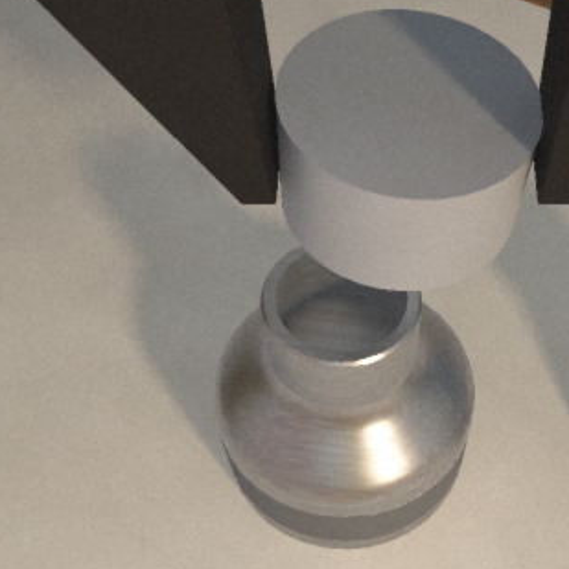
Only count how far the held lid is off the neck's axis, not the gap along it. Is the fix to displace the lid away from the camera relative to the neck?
Yes
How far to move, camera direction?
2 mm away from the camera.
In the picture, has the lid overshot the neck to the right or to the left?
It has overshot to the right.
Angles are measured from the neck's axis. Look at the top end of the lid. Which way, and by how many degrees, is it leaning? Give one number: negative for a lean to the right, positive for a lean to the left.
-3°
